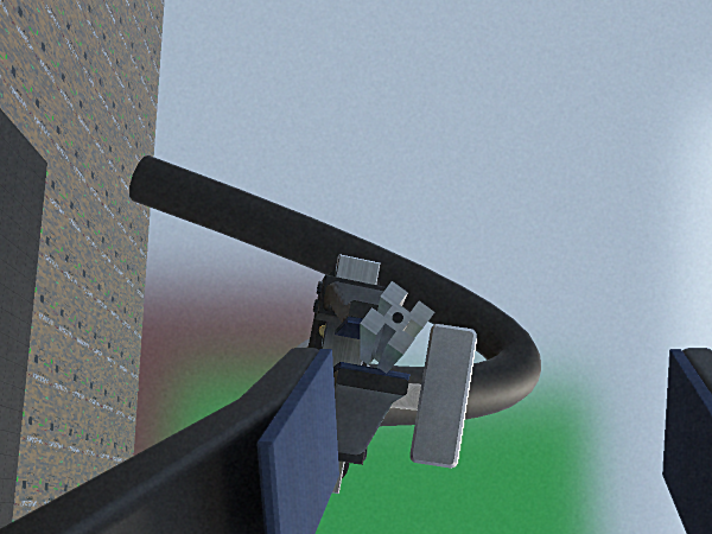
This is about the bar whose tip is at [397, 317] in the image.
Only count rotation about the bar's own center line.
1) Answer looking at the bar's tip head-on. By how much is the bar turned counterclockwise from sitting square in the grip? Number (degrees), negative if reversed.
-26.4
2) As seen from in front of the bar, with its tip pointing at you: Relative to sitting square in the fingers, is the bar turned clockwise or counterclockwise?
Clockwise
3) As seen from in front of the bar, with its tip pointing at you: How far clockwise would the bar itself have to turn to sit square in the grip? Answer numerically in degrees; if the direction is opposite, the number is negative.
-26.4
